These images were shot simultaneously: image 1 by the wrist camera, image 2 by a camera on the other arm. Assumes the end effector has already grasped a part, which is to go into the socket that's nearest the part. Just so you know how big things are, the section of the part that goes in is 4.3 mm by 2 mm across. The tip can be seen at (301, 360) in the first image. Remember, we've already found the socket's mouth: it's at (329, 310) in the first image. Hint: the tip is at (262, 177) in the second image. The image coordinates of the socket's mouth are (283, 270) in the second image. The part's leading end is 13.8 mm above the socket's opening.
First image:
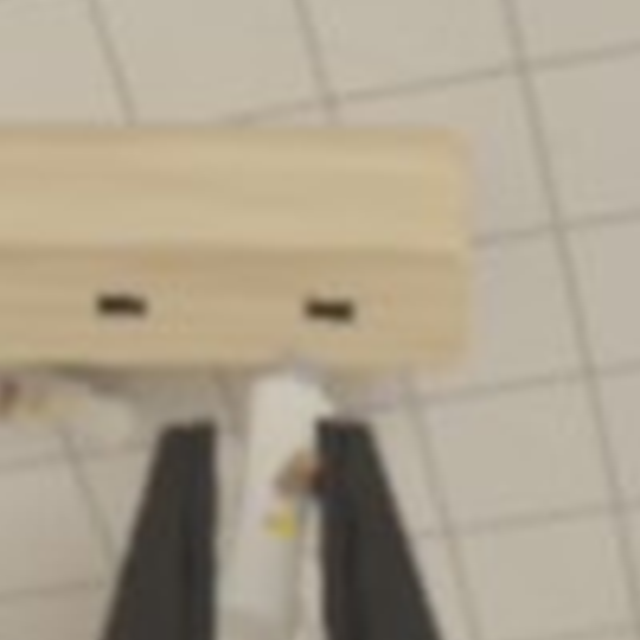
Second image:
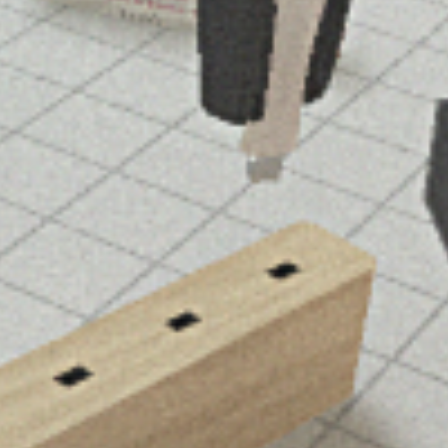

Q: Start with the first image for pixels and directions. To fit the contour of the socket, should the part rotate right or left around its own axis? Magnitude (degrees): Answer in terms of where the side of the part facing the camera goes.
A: Unclear from this view: somewhere between 48 deg left and 8 deg left. I'd look again from closer, or from another side.
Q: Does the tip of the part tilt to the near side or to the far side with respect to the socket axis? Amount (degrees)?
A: Near side, 6 deg
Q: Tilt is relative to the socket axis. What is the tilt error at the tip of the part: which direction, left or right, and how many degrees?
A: Right, 5°
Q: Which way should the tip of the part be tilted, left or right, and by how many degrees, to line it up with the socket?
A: Left, 5 degrees
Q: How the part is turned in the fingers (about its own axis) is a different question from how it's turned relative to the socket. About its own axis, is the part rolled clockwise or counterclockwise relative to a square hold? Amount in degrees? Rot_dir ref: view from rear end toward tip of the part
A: Hard to tell from this view: probably between 33 deg clockwise and 8 deg counterclockwise. A closer look or another angle would help.
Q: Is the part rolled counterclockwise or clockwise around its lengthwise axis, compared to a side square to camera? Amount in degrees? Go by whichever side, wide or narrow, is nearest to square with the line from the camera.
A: Unclear from this view: somewhere between 48 deg clockwise and 4 deg clockwise. I'd look again from closer, or from another side.
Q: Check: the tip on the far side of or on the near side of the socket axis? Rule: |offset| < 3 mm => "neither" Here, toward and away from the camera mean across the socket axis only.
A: Near side
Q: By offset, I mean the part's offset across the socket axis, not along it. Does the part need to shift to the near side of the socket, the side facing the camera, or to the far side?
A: far
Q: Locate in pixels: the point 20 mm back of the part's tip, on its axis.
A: (270, 519)
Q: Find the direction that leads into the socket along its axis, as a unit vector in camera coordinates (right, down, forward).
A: [0.08, -0.67, 0.74]
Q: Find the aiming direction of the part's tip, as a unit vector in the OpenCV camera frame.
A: [0.16, -0.74, 0.65]
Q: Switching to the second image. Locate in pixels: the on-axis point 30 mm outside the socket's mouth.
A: (313, 83)
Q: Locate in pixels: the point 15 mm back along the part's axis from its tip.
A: (279, 90)
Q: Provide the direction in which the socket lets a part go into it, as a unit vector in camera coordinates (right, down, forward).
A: [-0.06, 0.88, 0.47]
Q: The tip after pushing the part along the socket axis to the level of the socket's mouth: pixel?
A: (249, 261)
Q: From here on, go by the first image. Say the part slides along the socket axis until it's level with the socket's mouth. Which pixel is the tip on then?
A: (307, 273)
